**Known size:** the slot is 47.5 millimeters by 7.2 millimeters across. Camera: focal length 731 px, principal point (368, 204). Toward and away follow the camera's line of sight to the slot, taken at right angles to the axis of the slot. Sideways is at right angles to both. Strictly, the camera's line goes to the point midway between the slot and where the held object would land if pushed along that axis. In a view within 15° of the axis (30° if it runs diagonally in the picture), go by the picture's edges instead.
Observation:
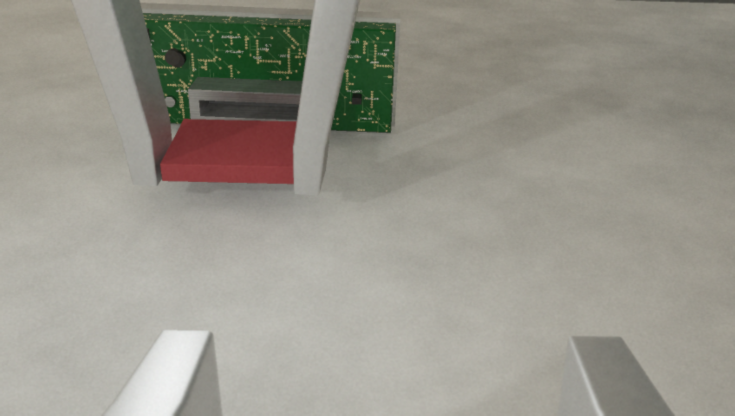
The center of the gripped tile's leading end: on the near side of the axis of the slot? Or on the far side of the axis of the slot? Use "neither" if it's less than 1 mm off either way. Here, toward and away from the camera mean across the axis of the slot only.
neither

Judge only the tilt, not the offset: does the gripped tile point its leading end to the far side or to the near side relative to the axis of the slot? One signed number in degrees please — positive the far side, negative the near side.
-1

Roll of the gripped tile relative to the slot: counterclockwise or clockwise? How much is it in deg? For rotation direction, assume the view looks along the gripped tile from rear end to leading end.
0°
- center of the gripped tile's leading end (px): (244, 127)
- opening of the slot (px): (255, 110)
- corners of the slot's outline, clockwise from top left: (198, 100), (311, 104), (312, 120), (200, 116)
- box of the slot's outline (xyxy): [198, 100, 312, 120]
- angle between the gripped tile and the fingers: 92°
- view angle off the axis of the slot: 23°
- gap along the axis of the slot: 19.3 mm
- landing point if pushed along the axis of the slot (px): (252, 110)
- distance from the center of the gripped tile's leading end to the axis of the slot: 1.2 mm
